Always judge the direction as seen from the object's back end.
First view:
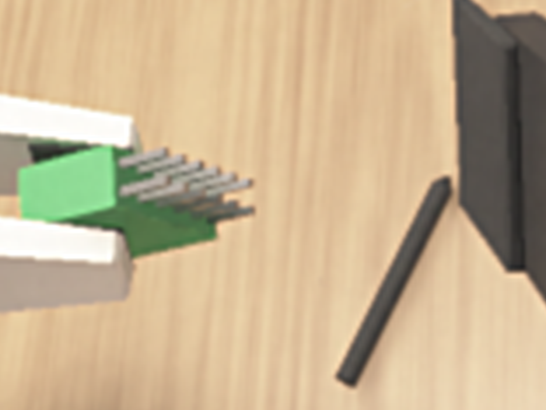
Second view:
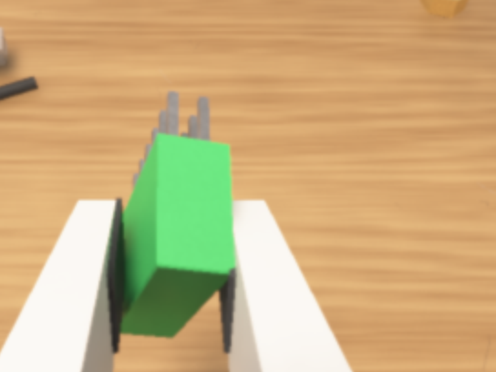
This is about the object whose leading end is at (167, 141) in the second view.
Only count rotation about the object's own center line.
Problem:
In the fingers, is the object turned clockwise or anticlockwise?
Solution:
Clockwise
